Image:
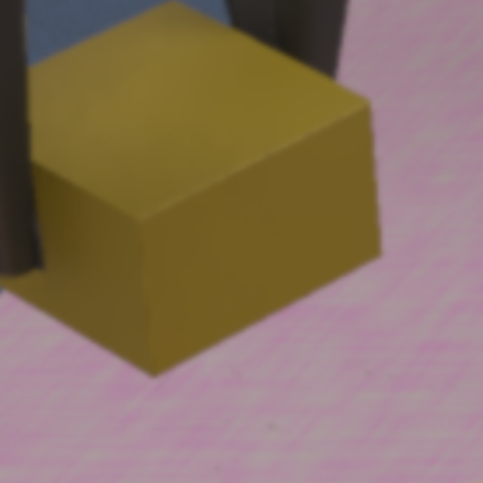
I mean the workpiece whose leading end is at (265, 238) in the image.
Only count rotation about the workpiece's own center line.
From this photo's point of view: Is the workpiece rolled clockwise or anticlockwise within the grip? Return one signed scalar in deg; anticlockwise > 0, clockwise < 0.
9

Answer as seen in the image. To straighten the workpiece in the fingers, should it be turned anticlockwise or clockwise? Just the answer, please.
Clockwise
